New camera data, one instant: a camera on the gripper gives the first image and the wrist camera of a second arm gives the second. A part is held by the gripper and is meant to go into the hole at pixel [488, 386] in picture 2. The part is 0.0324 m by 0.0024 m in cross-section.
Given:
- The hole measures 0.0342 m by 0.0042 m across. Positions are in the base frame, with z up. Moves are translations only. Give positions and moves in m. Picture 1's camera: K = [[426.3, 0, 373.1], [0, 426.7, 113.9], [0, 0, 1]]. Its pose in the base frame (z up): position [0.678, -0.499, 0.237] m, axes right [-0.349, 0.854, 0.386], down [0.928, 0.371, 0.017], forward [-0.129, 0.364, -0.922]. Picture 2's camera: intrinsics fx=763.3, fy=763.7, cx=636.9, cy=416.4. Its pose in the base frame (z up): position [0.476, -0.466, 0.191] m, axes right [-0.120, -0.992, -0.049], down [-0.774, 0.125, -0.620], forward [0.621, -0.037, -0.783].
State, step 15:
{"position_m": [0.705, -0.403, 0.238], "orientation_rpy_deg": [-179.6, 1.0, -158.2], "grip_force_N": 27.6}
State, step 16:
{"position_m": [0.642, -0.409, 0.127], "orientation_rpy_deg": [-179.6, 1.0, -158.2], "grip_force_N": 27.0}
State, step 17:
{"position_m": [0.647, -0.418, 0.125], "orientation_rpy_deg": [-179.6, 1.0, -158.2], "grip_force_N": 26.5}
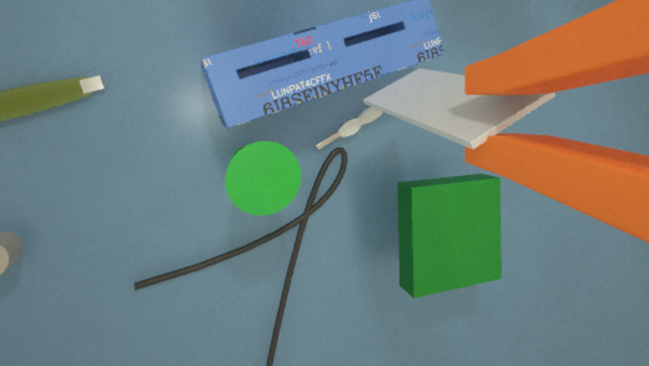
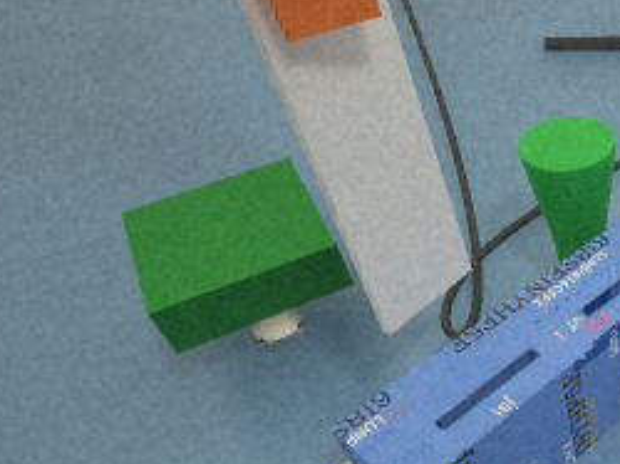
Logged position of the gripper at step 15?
[0.705, -0.403, 0.238]
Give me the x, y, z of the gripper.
[0.647, -0.418, 0.125]
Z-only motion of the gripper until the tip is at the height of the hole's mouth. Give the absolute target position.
[0.647, -0.418, 0.113]
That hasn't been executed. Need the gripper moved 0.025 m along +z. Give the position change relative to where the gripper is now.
[0.000, 0.000, 0.025]
